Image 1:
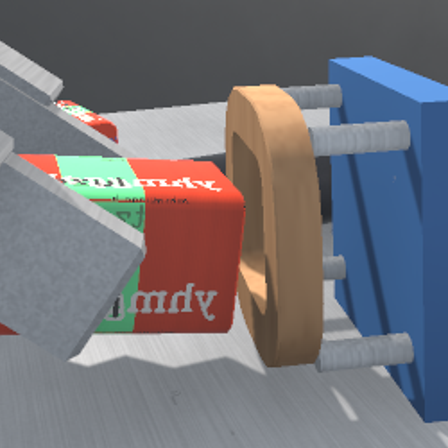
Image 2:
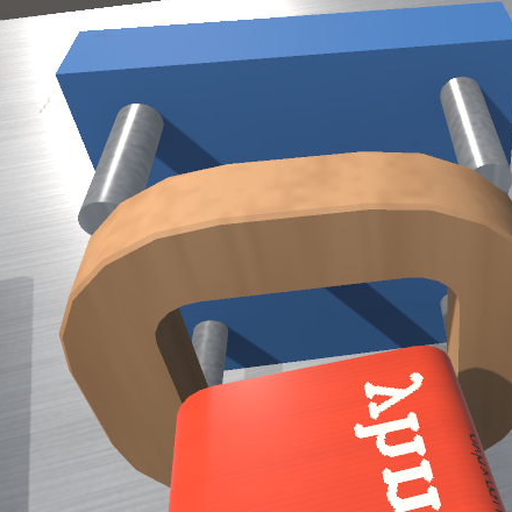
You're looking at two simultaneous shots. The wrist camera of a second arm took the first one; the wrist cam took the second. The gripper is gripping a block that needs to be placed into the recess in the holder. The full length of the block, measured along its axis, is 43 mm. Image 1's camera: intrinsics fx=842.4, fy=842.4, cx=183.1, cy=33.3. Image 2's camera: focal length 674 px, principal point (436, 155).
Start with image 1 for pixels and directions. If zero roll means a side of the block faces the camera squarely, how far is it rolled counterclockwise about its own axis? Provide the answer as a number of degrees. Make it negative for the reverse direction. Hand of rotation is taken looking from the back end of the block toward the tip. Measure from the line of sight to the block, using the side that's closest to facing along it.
-21
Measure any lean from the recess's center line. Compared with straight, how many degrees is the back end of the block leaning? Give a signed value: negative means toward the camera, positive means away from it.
-9°
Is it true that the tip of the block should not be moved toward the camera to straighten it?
No
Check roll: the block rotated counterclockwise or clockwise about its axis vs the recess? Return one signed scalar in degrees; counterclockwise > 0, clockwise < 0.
-1
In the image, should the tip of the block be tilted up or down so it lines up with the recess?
up
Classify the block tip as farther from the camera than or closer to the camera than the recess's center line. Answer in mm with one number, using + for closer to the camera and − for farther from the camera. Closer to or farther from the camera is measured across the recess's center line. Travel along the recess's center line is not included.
-1.5
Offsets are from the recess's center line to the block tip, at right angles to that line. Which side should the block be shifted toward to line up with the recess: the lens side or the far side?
the lens side
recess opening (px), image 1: (247, 217)
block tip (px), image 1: (219, 242)
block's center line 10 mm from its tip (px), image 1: (169, 241)
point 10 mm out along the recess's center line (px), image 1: (196, 221)
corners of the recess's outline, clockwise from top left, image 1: (231, 126), (261, 162), (267, 324), (236, 262)
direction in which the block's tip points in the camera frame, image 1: [0.97, 0.07, 0.24]
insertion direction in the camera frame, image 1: [0.99, -0.06, 0.12]
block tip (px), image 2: (328, 452)
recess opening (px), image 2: (322, 380)
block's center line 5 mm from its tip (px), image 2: (334, 495)
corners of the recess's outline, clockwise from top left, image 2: (141, 308), (460, 271), (456, 434), (210, 469)
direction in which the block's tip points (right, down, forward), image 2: [-0.25, -0.48, 0.84]
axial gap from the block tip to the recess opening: 5.6 mm
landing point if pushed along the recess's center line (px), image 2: (327, 404)
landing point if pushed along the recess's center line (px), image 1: (248, 240)
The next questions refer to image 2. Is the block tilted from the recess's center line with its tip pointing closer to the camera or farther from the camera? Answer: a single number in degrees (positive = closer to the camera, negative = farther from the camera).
-9
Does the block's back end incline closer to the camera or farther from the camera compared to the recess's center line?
closer
